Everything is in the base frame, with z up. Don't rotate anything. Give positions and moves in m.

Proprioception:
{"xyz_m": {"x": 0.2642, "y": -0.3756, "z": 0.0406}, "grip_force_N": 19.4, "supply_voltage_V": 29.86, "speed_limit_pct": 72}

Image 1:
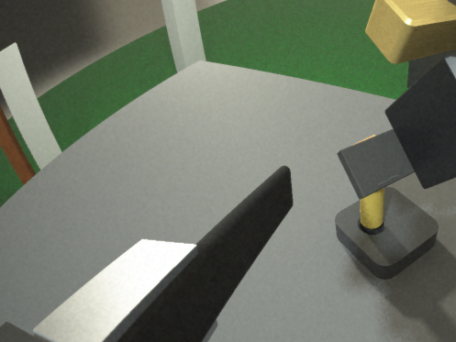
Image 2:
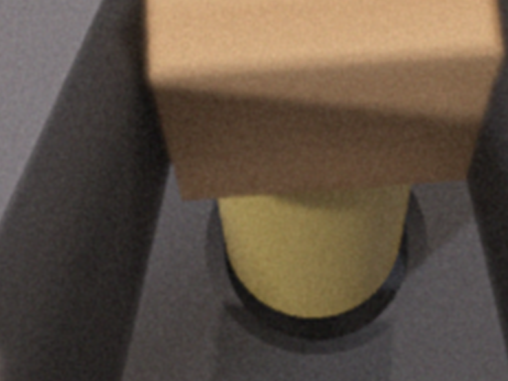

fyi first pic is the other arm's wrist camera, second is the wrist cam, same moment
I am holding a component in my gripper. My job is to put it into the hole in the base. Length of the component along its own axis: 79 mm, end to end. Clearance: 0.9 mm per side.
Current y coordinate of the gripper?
-0.3756
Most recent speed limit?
72%
